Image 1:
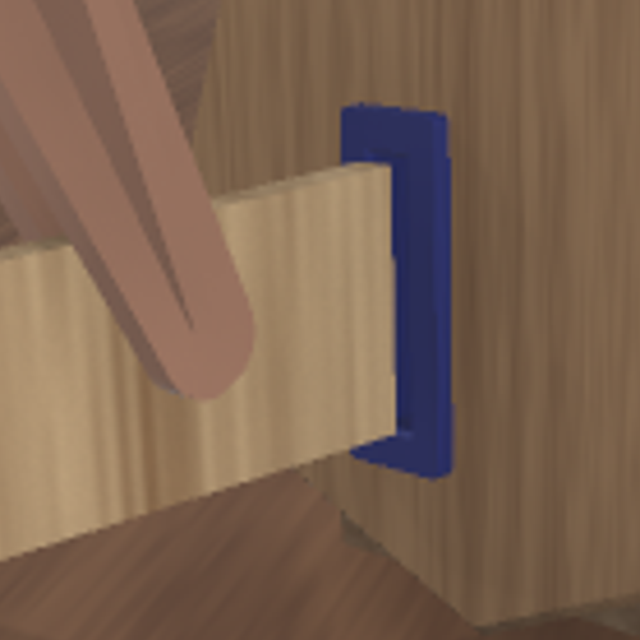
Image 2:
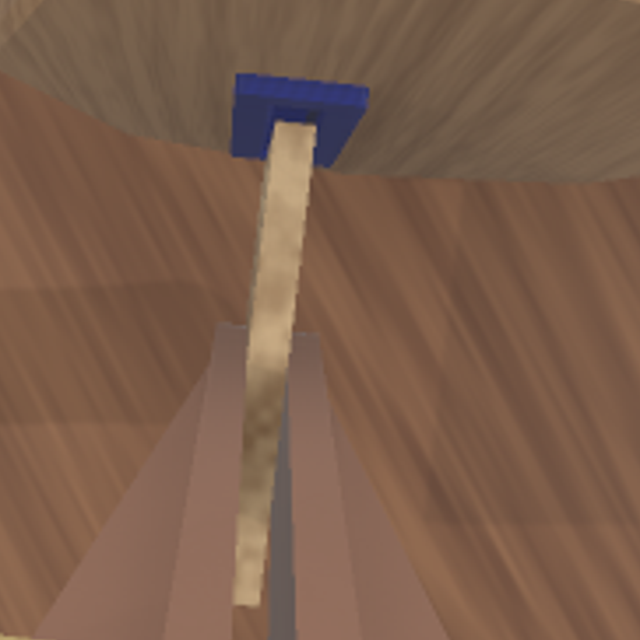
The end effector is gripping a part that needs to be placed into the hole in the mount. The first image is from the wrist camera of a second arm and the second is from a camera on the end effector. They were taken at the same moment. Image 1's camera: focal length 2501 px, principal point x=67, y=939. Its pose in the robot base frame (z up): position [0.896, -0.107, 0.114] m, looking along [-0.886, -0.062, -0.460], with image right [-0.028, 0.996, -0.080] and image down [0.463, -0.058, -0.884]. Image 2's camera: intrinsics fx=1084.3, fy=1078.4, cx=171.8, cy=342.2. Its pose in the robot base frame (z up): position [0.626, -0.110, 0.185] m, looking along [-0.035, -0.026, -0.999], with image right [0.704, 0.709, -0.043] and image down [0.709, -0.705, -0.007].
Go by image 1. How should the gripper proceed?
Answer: It's lined up and straight, so guide it straight in.
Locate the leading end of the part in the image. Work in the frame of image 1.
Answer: x=380, y=299
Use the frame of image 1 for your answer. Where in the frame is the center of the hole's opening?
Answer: x=389, y=296
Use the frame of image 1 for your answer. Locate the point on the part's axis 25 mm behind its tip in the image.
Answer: x=209, y=347
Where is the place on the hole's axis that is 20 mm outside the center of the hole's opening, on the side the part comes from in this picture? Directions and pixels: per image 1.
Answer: x=254, y=334
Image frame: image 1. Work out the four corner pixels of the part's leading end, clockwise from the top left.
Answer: x=362, y=161, x=391, y=165, x=397, y=433, x=368, y=425
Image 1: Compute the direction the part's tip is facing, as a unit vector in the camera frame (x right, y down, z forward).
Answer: [0.80, -0.33, 0.50]
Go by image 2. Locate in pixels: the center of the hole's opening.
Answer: x=289, y=135
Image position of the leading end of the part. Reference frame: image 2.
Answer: x=287, y=146
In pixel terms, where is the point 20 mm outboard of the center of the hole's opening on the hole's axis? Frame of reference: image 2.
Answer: x=270, y=288
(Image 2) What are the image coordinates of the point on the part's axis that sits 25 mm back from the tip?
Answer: x=265, y=337
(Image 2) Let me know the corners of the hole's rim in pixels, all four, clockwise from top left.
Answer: x=274, y=106, x=321, y=111, x=301, y=158, x=263, y=154
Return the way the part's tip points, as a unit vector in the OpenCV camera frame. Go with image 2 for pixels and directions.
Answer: [0.12, -0.99, 0.00]
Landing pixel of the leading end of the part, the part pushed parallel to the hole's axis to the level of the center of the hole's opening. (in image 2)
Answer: x=289, y=135
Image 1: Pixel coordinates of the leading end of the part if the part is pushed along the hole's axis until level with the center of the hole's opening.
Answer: x=389, y=297
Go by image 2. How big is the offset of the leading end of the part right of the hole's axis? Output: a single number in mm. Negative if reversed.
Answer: 0.0
